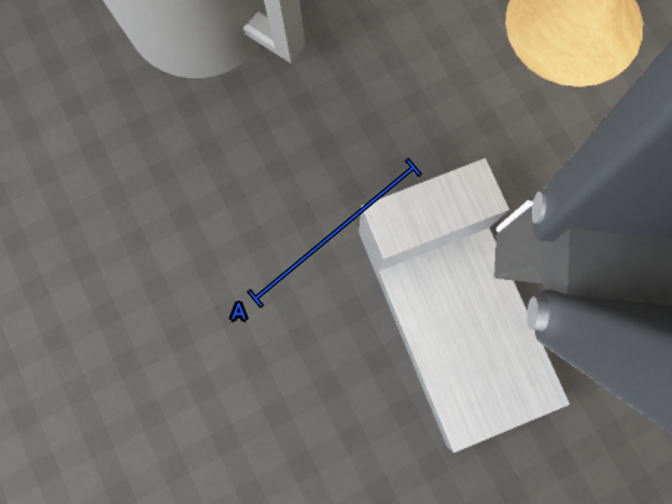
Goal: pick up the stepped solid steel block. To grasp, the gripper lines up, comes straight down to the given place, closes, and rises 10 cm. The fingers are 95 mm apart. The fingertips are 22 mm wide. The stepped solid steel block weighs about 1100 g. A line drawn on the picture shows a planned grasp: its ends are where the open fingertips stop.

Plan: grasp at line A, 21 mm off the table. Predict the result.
A finger catches its edge, and pushes it aside.
